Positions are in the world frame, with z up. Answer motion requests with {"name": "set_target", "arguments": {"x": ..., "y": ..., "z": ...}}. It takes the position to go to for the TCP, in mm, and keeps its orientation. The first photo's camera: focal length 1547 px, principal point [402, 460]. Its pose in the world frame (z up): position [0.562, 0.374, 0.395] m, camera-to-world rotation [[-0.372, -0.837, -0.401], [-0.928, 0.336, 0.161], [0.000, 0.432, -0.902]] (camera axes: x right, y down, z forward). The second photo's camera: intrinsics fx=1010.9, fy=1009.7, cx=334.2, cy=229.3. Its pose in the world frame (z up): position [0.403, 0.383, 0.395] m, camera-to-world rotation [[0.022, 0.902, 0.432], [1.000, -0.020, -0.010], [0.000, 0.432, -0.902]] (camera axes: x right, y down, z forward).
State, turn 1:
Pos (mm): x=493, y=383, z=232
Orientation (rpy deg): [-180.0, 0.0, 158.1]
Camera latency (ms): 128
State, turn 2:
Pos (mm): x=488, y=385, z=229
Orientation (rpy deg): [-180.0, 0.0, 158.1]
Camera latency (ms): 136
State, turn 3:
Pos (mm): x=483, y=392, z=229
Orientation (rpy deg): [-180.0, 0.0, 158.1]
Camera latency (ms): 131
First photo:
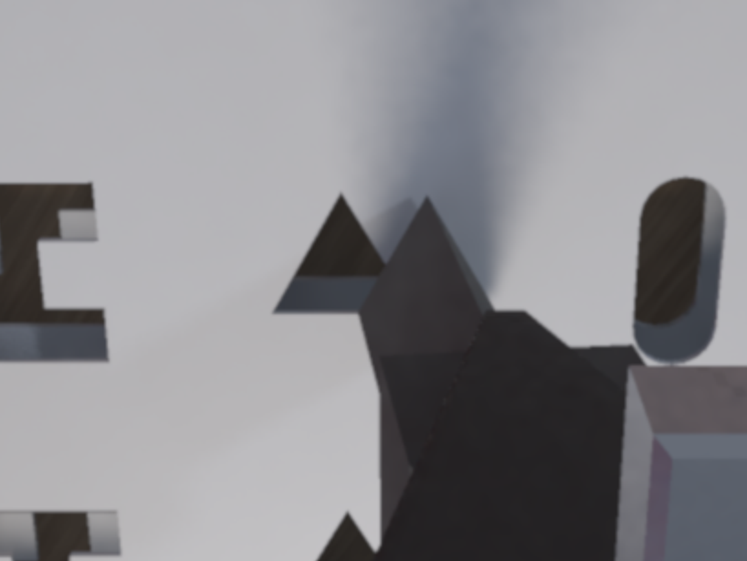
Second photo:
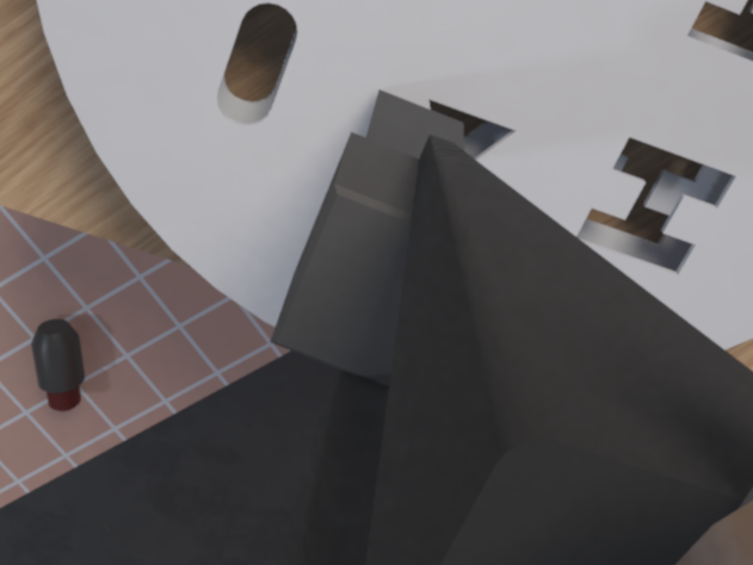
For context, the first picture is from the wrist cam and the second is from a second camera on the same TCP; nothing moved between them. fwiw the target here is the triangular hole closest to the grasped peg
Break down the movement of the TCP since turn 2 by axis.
x=-5, y=7, z=0
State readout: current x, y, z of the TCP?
x=483, y=392, z=229
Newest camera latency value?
131 ms
